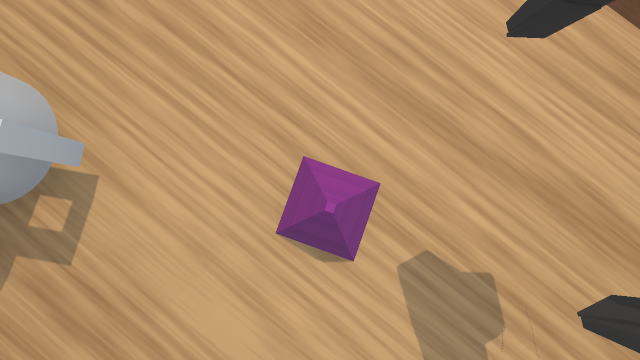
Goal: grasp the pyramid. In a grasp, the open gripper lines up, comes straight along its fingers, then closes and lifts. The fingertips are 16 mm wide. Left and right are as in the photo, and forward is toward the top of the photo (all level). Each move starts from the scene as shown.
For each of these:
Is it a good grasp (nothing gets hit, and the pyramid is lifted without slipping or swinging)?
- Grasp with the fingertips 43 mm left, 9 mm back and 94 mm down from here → No
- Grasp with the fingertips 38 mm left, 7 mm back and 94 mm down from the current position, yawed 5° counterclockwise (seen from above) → No
